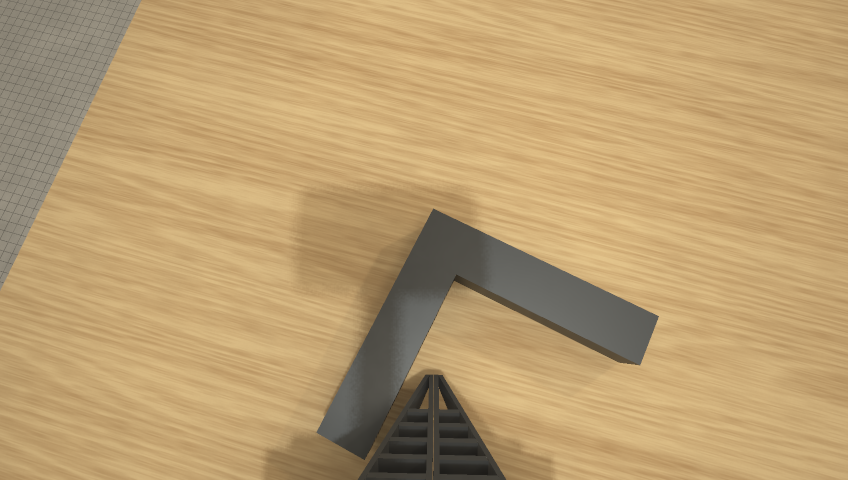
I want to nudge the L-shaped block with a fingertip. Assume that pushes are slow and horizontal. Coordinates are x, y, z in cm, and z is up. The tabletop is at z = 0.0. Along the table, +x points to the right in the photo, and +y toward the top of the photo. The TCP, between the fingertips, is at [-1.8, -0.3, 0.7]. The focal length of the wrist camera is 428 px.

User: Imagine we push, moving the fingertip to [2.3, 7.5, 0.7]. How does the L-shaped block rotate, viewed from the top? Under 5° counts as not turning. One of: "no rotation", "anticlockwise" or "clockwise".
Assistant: no rotation

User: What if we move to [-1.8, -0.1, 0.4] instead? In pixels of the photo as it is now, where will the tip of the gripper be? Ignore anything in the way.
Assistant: [433, 373]
